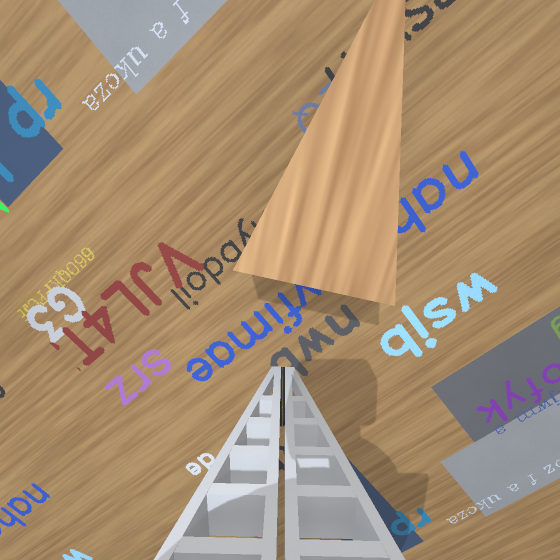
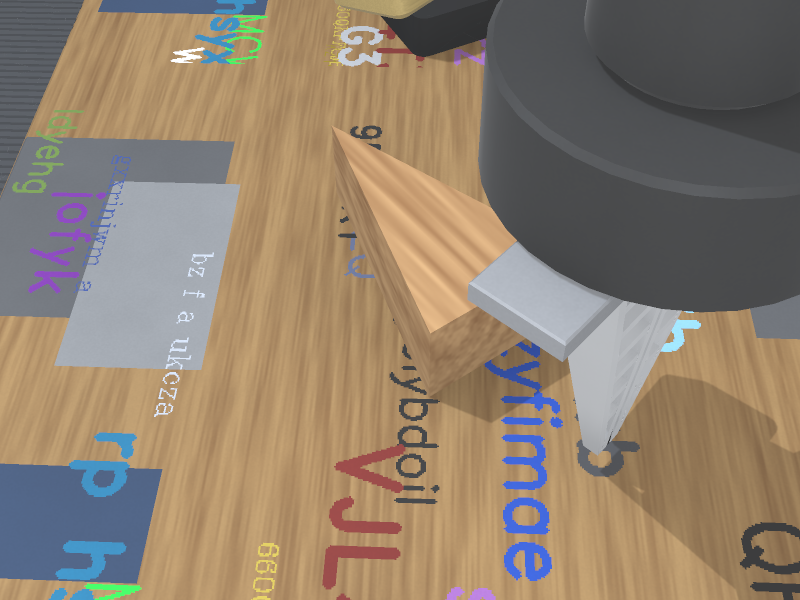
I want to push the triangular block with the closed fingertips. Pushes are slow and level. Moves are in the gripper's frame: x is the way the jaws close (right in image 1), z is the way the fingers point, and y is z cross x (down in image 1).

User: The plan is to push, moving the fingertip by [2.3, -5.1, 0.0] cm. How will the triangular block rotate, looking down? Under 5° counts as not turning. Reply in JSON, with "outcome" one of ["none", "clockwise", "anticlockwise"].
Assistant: {"outcome": "anticlockwise"}

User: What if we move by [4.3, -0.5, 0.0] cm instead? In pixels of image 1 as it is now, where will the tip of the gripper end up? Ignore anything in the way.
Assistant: [378, 364]
